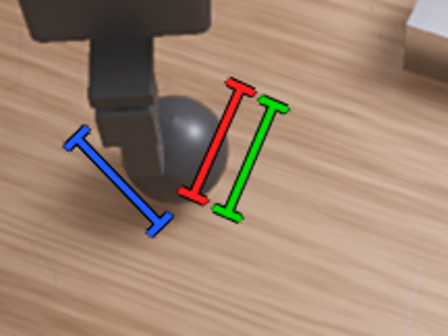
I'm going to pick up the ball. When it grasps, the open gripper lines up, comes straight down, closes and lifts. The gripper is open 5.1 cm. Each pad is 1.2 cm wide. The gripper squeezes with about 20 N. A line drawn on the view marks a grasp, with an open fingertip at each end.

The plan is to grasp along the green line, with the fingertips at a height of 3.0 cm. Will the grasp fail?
Yes
